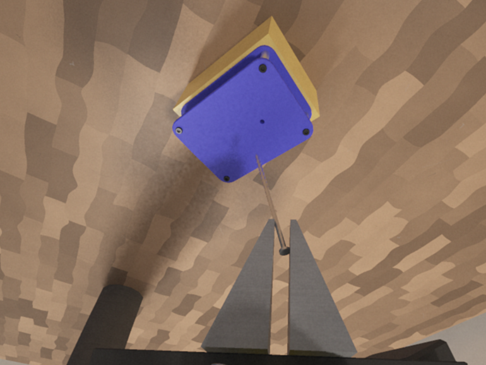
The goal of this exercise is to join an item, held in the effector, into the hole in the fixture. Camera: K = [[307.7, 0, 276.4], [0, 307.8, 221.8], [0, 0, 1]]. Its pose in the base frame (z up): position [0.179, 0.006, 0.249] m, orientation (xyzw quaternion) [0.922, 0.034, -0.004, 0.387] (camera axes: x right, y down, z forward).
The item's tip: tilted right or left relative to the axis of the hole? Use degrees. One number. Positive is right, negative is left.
-15
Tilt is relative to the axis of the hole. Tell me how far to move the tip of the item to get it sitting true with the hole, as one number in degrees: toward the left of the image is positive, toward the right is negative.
-15°
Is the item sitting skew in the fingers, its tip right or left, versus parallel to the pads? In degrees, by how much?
15° left
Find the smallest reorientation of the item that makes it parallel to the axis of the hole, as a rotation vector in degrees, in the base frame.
[-2, -15, 0]
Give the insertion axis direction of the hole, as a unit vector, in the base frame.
[0.00, 0.00, -1.00]
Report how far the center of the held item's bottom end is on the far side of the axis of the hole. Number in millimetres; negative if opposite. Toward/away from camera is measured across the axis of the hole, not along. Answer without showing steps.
-3.9
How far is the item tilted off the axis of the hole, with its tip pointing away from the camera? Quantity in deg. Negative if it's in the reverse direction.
-1
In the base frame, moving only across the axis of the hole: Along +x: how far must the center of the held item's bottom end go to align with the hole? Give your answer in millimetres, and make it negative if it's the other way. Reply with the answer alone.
+0.4
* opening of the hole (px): (262, 122)
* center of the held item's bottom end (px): (256, 153)
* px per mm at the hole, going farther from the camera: 1.5
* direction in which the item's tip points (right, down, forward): [-0.22, -0.73, 0.64]
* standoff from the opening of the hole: 41.8 mm
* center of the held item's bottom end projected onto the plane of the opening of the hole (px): (261, 115)
